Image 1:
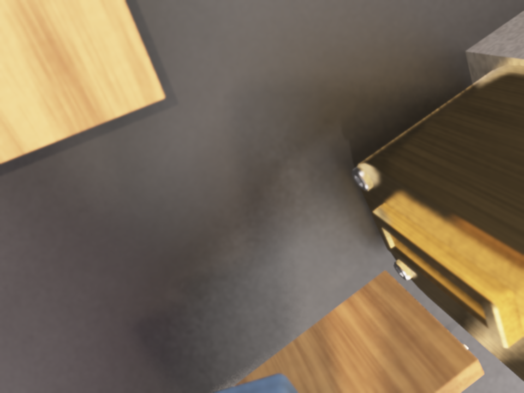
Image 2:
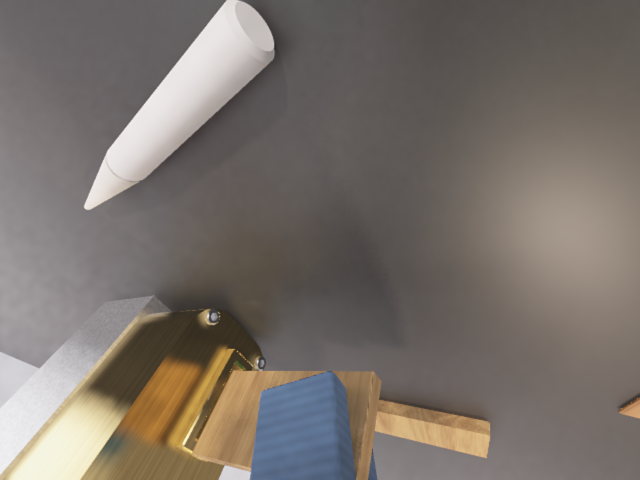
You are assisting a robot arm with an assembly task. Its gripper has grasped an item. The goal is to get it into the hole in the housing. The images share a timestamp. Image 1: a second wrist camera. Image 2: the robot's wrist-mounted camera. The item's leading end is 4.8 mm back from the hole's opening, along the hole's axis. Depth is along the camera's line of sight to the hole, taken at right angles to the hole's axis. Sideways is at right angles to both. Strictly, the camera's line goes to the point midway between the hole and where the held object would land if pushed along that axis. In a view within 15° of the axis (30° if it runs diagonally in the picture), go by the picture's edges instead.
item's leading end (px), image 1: (429, 315)
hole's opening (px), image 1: (428, 272)
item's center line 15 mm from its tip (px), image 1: (361, 367)
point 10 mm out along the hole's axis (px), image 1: (384, 304)
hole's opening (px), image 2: (223, 401)
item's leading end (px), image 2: (218, 411)
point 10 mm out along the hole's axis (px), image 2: (244, 404)
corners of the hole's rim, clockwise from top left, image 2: (236, 363), (244, 370), (207, 445), (197, 438)
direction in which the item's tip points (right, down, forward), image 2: [-0.81, 0.22, 0.54]
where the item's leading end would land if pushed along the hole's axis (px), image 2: (208, 409)
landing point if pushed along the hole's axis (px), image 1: (451, 299)
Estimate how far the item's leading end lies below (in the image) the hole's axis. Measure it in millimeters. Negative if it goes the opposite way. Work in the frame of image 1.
6
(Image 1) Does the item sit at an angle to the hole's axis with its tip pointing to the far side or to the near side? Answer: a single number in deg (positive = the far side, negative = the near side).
-4
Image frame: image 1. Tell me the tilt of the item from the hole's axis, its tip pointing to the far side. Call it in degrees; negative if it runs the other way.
-4
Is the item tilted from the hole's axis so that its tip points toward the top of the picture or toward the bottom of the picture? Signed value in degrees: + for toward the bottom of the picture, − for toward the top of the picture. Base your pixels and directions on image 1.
-1
